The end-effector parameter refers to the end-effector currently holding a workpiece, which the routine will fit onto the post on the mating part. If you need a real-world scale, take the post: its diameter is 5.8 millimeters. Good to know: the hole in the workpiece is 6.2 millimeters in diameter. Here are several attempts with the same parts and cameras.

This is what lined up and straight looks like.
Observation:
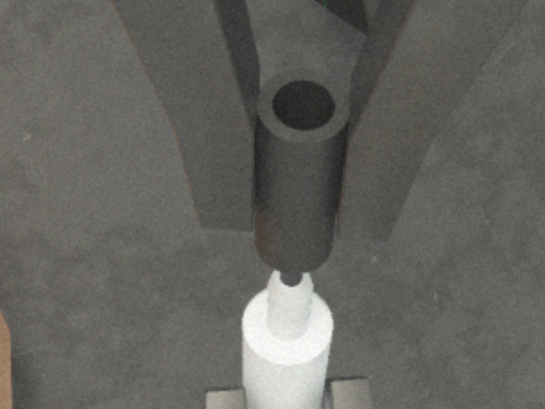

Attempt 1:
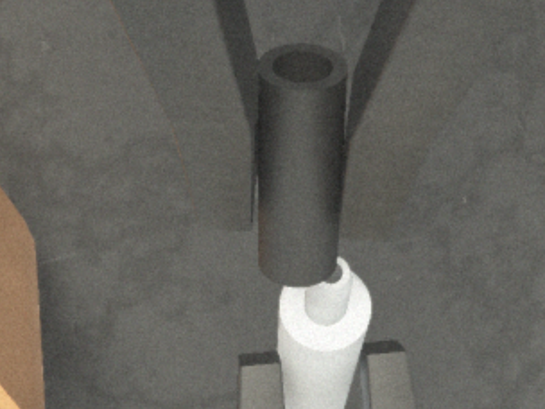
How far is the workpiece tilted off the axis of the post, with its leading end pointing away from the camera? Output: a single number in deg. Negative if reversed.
-29
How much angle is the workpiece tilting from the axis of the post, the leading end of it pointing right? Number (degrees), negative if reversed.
+4
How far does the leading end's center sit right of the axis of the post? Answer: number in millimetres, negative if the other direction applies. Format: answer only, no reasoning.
-4.0
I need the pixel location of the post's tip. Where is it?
[331, 272]
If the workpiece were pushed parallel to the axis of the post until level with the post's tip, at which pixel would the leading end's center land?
[296, 277]
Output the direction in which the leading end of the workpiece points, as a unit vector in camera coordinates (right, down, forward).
[-0.04, 0.76, 0.65]

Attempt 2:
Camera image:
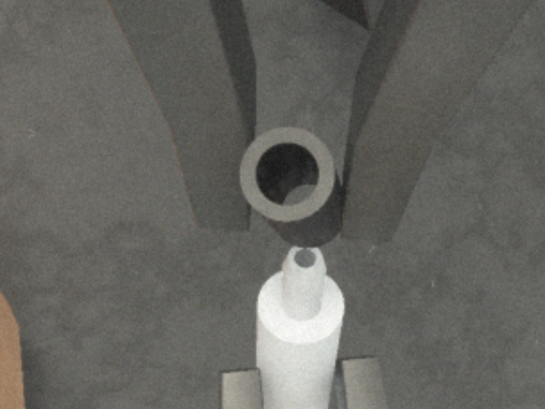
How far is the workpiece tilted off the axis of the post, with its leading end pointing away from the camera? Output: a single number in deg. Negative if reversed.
+25
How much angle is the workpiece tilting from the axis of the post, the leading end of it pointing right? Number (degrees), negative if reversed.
+5
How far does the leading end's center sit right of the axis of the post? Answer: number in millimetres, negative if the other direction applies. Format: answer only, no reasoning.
-0.1
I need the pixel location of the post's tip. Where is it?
[305, 258]
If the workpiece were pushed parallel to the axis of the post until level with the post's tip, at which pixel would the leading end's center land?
[303, 267]
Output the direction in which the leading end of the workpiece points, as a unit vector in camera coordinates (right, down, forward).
[0.06, 0.09, 0.99]

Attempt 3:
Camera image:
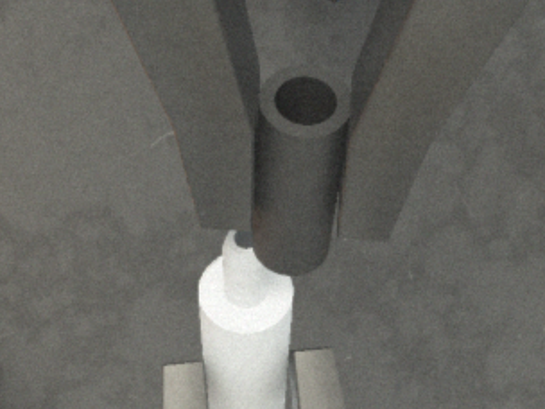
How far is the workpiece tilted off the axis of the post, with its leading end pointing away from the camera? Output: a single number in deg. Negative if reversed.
-2
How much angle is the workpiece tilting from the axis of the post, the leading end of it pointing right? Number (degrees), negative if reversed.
-1
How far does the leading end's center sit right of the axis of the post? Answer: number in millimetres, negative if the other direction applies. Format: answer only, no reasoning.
+5.2
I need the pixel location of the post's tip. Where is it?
[246, 238]
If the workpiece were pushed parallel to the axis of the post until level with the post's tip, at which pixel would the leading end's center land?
[290, 245]
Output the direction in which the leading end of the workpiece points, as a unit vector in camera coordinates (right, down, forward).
[-0.09, 0.52, 0.85]

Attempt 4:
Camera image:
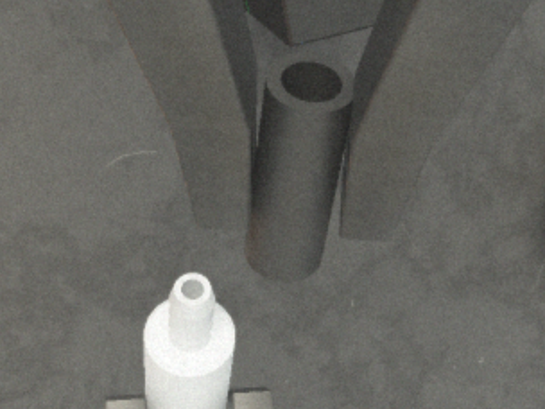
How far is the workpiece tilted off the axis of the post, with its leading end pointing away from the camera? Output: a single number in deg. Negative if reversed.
-11
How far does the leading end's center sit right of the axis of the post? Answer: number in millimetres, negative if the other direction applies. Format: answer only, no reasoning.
+10.1
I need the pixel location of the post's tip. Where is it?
[192, 289]
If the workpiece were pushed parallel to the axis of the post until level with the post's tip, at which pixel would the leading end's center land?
[275, 294]
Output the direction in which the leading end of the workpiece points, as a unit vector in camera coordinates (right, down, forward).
[-0.14, 0.65, 0.75]
